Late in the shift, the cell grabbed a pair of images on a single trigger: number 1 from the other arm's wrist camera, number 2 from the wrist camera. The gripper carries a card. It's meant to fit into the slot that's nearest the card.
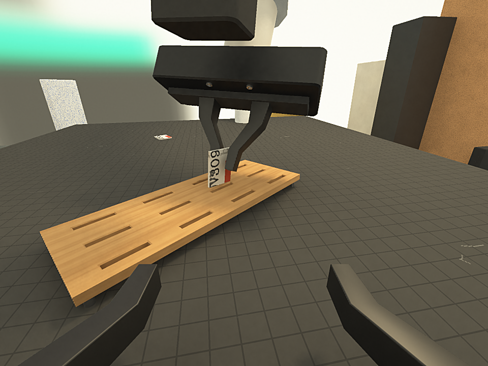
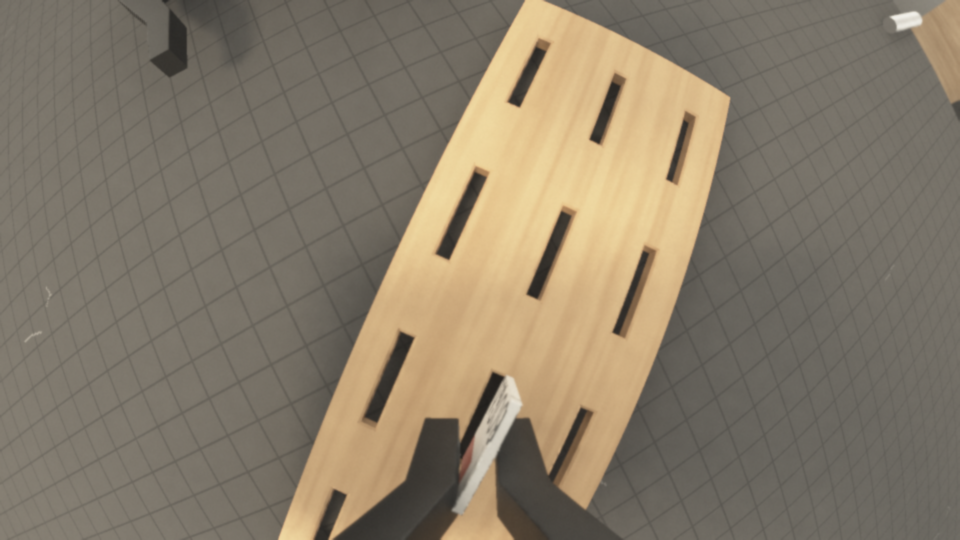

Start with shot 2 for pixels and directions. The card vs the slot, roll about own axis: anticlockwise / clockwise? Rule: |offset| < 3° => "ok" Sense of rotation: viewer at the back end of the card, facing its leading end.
ok
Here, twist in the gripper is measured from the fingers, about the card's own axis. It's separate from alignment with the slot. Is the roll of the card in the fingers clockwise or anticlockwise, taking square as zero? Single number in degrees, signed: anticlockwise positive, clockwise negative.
-26
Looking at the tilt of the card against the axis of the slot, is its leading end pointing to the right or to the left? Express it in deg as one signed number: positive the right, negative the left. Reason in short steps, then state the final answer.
Leading end at [488, 418]
30 mm back along its center line: [486, 457]
If it were straight, that would be at [502, 456]
The difference has a component of 15.9 px to the left
At about 5.52 px/mm, that's 15.9 / 5.52 = 2.9 mm
Its back end leans asin(2.9 / 30) = 6° that way, so its leading end points to the right
Final answer: 6
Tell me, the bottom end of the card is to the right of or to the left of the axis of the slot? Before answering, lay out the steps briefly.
Leading end at [488, 418], slot at [479, 420]
Gap along the axis ≈ 3.2 mm
Pushed straight in, it lands at [486, 415]
Its miss has a component of 7.5 px to the right
Scale that way ≈ 3.92 px/mm
Offset = 7.5 / 3.92 = 1.9 mm
Final answer: right
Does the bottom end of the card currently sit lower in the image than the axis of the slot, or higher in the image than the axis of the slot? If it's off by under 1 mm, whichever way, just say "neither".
higher
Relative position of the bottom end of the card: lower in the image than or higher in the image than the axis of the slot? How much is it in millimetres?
1.3 mm higher
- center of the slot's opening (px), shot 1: [222, 187]
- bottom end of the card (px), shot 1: [219, 184]
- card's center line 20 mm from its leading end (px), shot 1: [220, 162]
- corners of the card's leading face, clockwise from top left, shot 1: [207, 187], [228, 180], [230, 181], [209, 188]
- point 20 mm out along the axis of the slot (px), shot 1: [221, 165]
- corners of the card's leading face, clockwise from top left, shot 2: [505, 374], [513, 378], [470, 460], [463, 457]
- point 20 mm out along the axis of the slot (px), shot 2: [485, 443]
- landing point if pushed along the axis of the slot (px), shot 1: [219, 187]
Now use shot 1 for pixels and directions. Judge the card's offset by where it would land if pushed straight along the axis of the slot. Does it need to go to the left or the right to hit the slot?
right
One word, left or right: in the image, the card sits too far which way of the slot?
left
